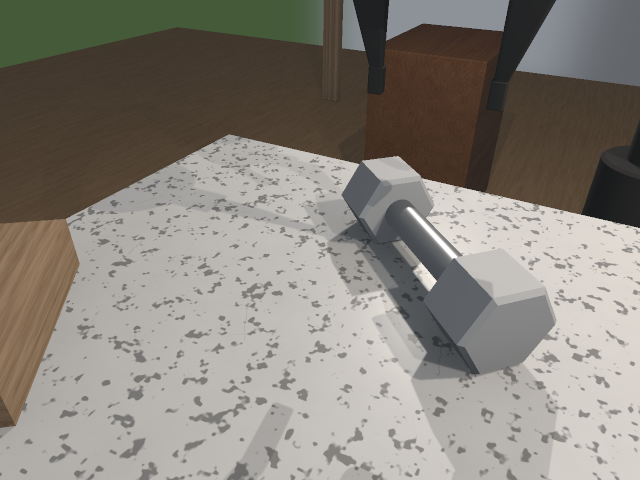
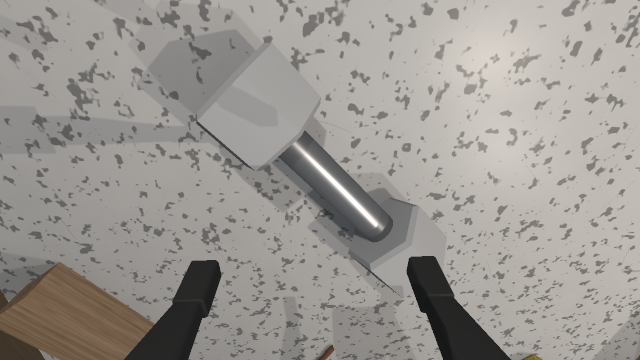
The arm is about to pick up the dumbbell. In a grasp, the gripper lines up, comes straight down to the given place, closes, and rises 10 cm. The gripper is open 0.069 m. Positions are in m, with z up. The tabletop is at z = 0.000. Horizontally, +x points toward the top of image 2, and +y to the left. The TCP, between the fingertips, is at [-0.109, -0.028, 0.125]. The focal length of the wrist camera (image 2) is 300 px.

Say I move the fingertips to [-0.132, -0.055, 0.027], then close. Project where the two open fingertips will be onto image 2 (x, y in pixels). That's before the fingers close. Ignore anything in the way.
[303, 184] and [402, 183]

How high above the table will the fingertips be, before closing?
0.027 m

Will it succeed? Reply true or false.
false
